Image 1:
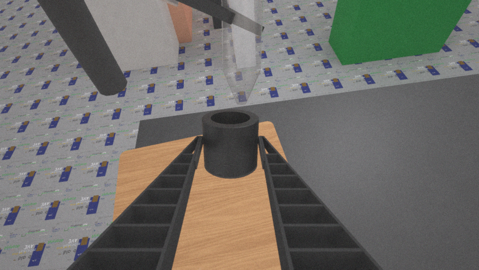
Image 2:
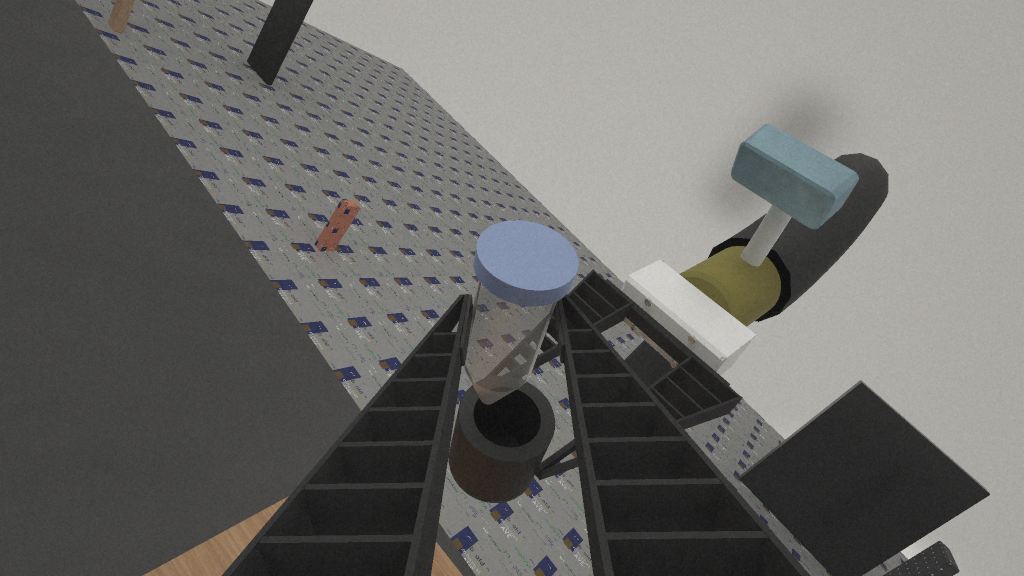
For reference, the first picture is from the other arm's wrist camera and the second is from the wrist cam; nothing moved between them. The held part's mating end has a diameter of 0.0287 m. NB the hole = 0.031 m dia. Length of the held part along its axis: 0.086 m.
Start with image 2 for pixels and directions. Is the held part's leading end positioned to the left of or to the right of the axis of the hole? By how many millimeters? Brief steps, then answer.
Leading end at x=487, y=397, hole at x=507, y=415
Gap along the axis ≈ 9.3 mm
Pushed straight in, it lands at x=484, y=408
Its miss has a component of 23.8 px to the left
Scale that way ≈ 2.21 px/mm
Offset = 23.8 / 2.21 = 10.8 mm
=> left, 10.8 mm
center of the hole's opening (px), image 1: x=230, y=117
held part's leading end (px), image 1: x=241, y=103
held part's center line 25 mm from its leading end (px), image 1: x=241, y=71
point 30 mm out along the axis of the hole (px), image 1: x=230, y=78
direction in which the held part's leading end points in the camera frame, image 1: [0.00, 0.92, 0.38]
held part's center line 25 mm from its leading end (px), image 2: x=497, y=363
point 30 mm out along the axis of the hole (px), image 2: x=520, y=377
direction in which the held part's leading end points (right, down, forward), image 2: [-0.17, 0.70, 0.69]
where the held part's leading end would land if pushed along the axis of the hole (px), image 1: x=241, y=114

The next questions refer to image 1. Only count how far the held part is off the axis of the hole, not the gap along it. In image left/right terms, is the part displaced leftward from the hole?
No

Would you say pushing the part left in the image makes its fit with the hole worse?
No
